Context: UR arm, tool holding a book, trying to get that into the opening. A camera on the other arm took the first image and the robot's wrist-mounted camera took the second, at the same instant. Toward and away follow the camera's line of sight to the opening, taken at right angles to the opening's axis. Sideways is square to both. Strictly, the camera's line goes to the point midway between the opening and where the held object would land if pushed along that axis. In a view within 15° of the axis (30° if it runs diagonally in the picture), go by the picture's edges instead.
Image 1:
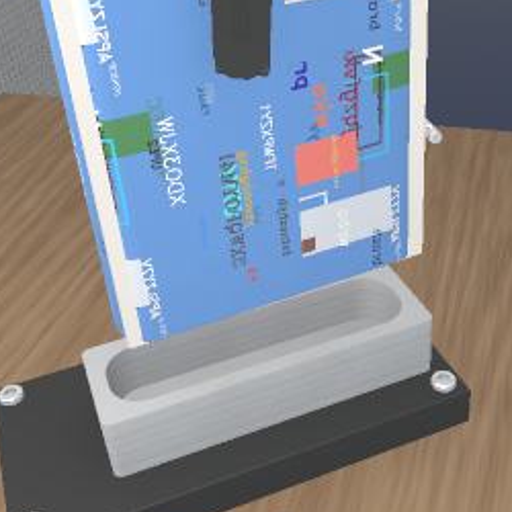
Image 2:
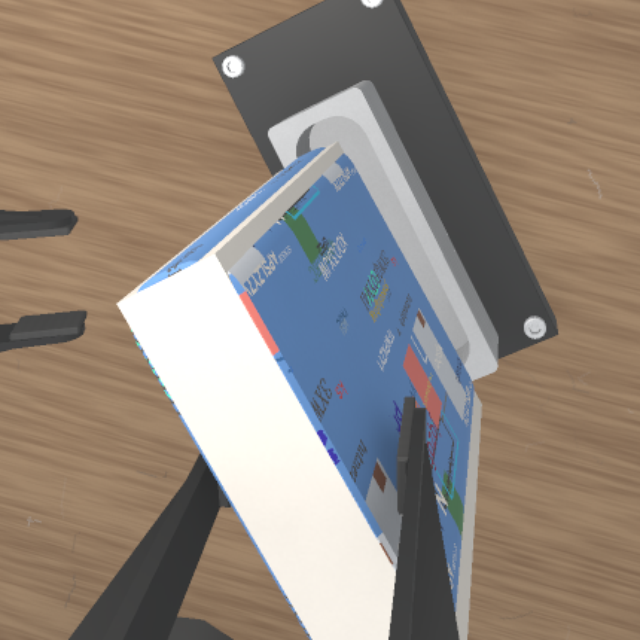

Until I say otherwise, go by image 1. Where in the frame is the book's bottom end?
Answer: (269, 279)
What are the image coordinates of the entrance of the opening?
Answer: (258, 334)
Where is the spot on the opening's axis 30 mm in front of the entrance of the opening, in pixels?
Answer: (248, 244)
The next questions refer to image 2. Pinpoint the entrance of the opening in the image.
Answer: (383, 250)
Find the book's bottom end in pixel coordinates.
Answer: (380, 287)
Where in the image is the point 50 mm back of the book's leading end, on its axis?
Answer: (341, 378)
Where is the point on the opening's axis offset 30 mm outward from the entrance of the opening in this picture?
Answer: (365, 289)
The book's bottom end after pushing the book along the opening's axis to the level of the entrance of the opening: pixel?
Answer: (389, 264)
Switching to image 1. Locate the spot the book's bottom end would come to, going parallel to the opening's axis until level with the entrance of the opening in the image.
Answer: (274, 330)
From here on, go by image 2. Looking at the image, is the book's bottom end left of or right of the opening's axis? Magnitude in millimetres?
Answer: right, 3.3 mm
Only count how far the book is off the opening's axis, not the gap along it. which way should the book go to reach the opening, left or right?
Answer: left
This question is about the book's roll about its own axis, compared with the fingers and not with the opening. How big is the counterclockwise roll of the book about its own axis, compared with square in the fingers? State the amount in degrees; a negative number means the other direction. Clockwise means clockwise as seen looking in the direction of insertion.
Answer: 28
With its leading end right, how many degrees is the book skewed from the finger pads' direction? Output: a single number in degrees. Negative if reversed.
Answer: 3
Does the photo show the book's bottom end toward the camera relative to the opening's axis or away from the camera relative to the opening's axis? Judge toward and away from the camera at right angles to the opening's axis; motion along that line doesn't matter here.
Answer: away
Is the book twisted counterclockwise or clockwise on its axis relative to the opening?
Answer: counterclockwise
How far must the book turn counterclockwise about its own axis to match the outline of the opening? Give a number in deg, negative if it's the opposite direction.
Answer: -2
